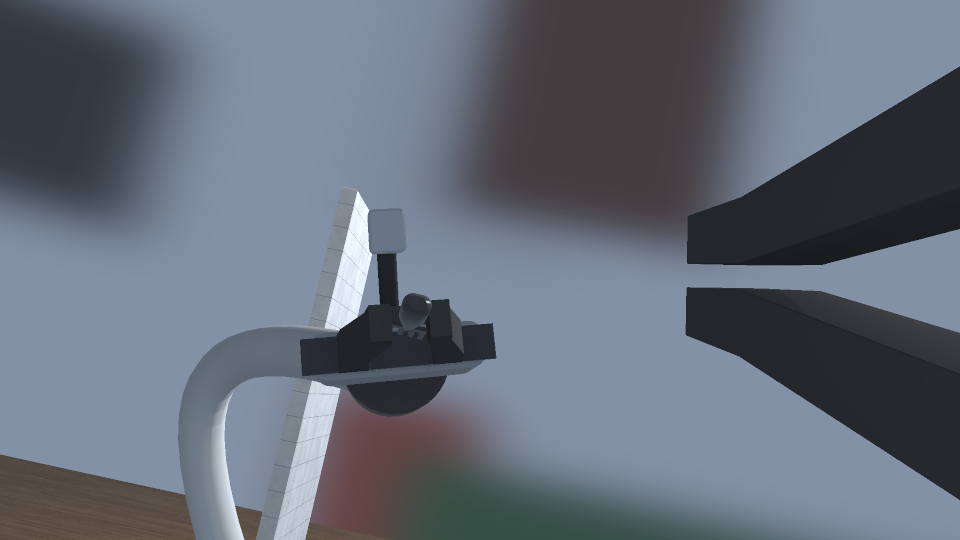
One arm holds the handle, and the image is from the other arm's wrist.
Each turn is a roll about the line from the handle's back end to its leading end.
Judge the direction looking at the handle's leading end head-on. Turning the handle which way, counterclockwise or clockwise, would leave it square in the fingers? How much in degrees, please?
Counterclockwise, 17°
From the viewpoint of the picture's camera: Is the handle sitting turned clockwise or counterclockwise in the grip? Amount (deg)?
Clockwise, 17°
